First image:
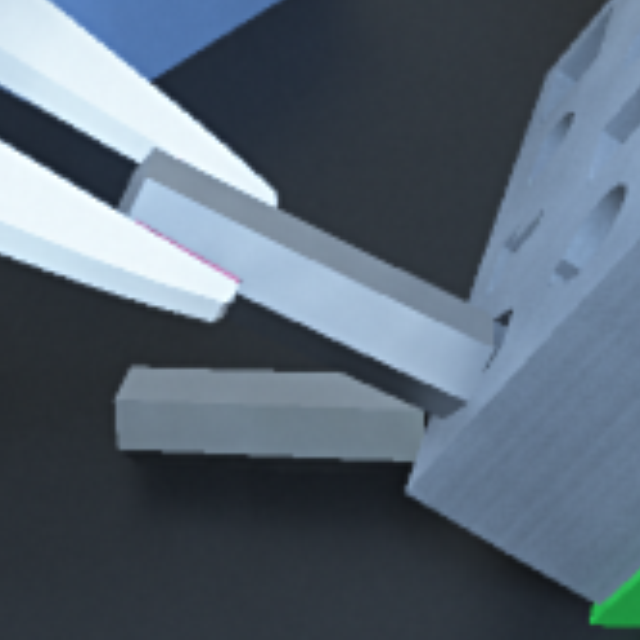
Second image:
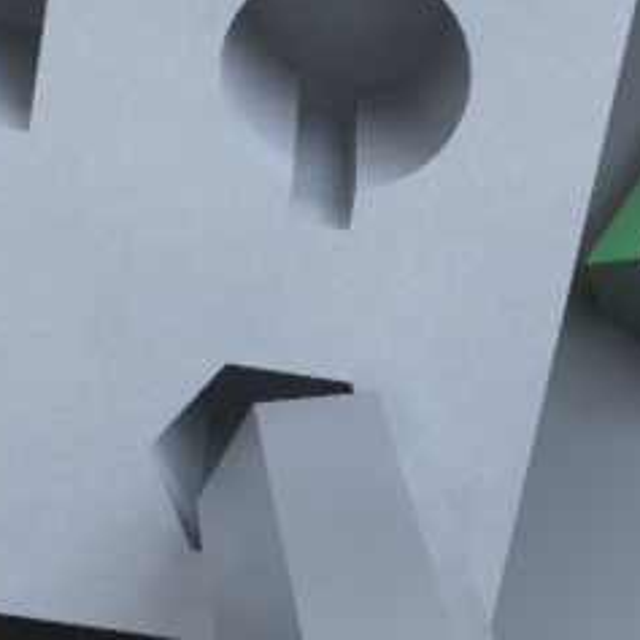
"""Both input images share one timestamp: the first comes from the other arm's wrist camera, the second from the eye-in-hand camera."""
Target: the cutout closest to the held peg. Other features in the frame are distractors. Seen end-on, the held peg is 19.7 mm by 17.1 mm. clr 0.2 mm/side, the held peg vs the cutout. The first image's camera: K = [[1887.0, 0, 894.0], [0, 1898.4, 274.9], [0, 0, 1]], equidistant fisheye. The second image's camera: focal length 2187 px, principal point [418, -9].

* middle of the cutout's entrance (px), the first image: [481, 356]
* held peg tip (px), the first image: [467, 367]
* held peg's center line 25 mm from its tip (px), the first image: [339, 306]
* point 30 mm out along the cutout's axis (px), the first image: [335, 263]
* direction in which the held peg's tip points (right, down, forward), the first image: [0.77, 0.42, 0.49]
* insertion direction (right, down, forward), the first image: [0.77, 0.53, 0.37]
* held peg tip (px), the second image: [318, 489]
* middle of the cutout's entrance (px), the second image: [270, 467]
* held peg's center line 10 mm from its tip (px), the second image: [336, 562]
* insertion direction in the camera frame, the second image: [-0.02, -0.32, 0.95]
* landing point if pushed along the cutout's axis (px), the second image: [318, 478]
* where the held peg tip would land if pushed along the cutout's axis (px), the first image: [475, 372]
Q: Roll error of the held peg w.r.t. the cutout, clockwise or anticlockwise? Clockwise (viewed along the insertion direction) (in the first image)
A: anticlockwise
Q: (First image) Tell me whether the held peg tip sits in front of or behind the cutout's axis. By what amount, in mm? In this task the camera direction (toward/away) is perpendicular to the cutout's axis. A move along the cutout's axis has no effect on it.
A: in front, 2.8 mm
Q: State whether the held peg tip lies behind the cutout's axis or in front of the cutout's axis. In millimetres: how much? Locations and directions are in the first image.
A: in front, 2.8 mm
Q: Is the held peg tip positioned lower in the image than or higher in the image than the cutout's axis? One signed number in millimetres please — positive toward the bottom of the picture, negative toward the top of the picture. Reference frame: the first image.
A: 2.9
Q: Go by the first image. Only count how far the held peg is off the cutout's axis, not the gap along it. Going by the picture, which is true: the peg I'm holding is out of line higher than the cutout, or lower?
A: lower
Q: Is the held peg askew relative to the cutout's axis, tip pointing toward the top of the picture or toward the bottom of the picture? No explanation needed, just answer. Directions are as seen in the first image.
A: up
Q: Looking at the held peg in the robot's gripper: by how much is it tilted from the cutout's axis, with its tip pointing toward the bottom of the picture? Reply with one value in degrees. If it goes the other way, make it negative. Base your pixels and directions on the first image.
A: -6
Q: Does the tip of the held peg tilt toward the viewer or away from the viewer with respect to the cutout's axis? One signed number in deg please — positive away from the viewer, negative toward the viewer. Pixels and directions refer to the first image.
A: 7
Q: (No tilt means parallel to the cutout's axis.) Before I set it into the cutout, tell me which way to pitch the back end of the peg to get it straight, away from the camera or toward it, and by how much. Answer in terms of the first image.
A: Away from the camera by 7°
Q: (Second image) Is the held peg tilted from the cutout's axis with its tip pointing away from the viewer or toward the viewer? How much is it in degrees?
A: toward, 1 degree
